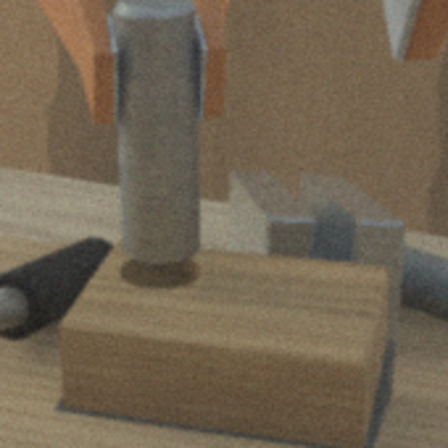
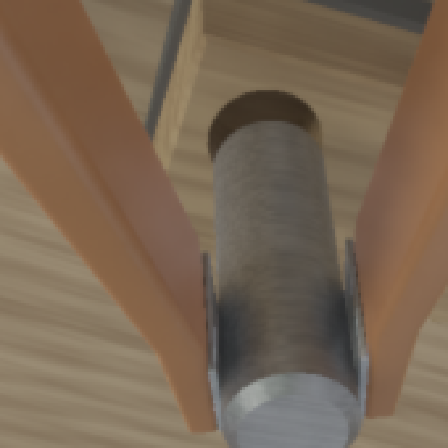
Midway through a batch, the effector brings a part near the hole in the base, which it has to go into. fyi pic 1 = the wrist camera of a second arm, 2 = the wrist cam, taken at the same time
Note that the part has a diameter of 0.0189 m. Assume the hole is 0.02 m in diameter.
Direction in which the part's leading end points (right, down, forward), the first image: [0.04, 0.94, 0.34]
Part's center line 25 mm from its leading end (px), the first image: (158, 158)
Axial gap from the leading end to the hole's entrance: 5.1 mm
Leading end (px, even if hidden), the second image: (268, 163)
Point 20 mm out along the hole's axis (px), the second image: (271, 211)
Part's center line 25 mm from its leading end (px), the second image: (276, 254)
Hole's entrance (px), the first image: (160, 270)
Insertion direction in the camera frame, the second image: [-0.03, -0.75, 0.66]
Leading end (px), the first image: (161, 254)
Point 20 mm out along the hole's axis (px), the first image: (158, 196)
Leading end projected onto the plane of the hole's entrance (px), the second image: (266, 147)
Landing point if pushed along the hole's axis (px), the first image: (162, 272)

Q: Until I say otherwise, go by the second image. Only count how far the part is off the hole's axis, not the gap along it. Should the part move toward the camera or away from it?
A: toward

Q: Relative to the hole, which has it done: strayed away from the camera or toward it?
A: away
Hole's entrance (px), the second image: (265, 141)
